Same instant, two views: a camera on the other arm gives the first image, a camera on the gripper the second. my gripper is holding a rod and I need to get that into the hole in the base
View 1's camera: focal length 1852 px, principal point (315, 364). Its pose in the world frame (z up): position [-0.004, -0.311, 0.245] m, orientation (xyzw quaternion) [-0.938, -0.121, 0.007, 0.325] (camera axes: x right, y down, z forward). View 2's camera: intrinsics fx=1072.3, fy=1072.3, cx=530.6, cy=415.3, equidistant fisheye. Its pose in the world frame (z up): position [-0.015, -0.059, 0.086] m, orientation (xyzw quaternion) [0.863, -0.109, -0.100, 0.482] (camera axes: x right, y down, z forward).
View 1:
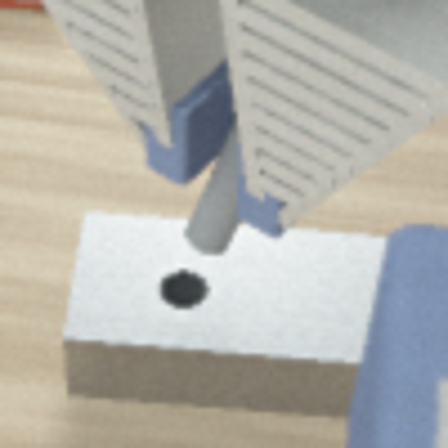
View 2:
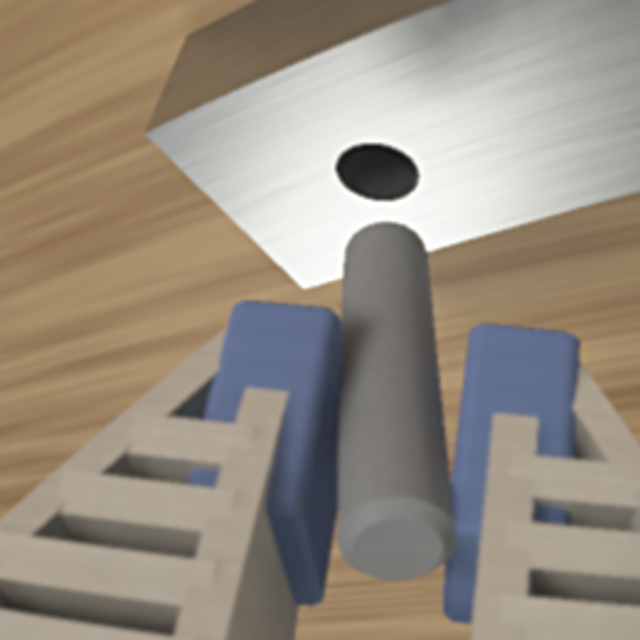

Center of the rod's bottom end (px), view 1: (204, 244)
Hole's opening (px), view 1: (183, 289)
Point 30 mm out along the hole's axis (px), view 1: (185, 159)
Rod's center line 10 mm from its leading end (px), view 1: (227, 195)
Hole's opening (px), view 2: (377, 173)
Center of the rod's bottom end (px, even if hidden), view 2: (385, 252)
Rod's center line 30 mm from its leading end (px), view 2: (394, 486)
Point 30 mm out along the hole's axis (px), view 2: (321, 446)
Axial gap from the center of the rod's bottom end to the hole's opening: 11.1 mm
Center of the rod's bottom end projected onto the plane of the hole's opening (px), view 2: (403, 162)
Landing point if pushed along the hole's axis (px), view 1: (203, 289)

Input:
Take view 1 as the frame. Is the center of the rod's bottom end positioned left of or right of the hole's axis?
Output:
Right

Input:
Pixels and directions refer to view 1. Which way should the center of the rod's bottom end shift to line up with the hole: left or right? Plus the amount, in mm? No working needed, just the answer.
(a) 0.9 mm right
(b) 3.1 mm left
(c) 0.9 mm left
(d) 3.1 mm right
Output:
b

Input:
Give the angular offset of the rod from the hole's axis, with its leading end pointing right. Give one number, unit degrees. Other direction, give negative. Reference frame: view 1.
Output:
-19

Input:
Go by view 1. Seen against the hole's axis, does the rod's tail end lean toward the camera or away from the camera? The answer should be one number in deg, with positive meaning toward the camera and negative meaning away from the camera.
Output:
-11

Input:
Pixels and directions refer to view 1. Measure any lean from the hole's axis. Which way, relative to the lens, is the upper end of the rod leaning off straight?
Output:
Away from the lens
